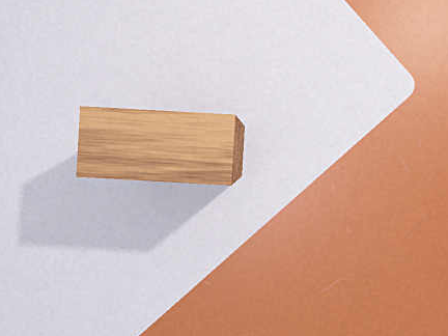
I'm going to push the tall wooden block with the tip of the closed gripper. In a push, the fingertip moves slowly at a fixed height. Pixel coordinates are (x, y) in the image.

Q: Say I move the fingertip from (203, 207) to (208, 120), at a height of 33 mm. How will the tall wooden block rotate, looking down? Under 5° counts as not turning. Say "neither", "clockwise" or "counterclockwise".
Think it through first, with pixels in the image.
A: In the image, it goes mostly up.
The center of mass is at (174, 147). Projected to the push's height, it's at (179, 147).
The push's line passes right of the center of mass.
Pushing up, right of the center of mass, turns it counterclockwise.
Answer: counterclockwise
